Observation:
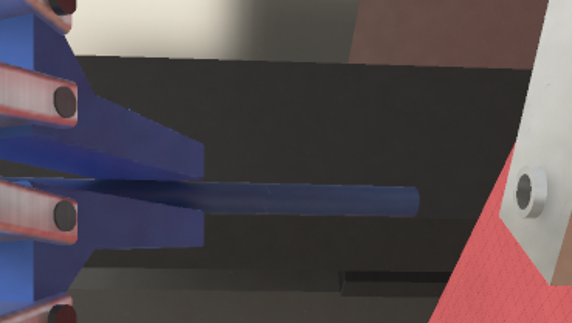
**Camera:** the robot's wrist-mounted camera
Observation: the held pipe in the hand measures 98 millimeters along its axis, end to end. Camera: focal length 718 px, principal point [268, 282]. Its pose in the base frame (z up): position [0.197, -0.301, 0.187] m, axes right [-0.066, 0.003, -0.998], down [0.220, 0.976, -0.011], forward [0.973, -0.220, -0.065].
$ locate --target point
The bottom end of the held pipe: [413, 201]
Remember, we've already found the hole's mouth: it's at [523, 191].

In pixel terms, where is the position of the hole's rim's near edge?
[531, 191]
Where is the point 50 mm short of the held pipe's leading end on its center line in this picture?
[186, 197]
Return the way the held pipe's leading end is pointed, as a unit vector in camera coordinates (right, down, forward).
[0.98, 0.00, 0.18]
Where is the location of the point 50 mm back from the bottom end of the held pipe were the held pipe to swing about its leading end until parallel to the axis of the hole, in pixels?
[186, 197]
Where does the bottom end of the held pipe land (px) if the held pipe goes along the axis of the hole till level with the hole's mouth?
[492, 203]
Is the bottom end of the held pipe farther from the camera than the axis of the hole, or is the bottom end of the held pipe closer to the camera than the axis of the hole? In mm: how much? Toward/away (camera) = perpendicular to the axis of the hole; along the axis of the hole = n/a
farther, 17 mm
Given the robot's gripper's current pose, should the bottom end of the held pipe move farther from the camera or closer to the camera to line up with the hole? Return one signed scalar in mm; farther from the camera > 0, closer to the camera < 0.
-17
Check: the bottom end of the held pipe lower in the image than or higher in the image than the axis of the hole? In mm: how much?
lower, 3 mm
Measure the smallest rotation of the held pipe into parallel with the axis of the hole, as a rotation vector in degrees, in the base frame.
[2, 6, 0]
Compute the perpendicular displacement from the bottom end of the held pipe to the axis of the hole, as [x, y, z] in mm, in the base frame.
[-16.4, 3.2, 0.0]
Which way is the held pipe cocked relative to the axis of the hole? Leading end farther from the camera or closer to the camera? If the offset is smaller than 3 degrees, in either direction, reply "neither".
farther
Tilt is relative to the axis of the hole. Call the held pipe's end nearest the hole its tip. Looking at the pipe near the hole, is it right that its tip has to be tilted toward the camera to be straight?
Yes
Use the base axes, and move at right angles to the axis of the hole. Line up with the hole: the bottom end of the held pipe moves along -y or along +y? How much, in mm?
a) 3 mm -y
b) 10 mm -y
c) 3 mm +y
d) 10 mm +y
c
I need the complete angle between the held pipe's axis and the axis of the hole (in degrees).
7 degrees
